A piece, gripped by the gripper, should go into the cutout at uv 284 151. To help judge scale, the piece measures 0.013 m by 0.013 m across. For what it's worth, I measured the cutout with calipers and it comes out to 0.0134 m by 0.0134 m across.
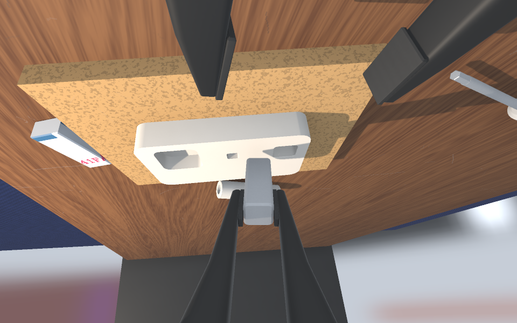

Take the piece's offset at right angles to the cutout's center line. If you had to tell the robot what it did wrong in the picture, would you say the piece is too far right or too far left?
I'd say it's too far left.

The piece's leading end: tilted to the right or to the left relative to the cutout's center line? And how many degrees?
right, 1°

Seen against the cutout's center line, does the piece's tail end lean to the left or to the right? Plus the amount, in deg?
left, 1°

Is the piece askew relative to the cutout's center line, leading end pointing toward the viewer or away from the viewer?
away

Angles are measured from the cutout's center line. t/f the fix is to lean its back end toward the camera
false

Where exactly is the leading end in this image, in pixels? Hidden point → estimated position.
(258, 167)

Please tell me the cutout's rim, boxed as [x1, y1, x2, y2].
[272, 145, 298, 157]

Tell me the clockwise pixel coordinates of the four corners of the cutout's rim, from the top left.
(274, 147), (298, 145), (294, 156), (272, 157)

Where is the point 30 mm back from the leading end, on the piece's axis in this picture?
(258, 203)

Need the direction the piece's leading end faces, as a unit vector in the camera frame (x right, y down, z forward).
[0.00, -0.54, 0.84]

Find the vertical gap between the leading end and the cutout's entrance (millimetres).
8.0 mm

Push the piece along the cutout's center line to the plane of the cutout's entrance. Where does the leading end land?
(257, 154)

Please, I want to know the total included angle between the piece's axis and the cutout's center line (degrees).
32°
